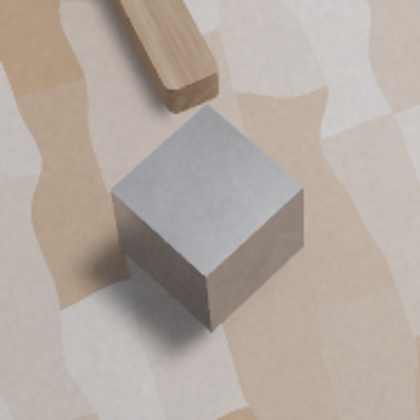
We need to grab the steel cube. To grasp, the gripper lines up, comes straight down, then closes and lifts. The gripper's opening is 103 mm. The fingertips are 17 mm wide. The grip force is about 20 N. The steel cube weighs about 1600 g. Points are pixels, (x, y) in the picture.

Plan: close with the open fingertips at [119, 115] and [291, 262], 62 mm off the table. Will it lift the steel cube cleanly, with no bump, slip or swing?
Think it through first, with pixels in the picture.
Way in: clear.
Between the pads: nothing. They close 3 mm short of it.
Answer: No
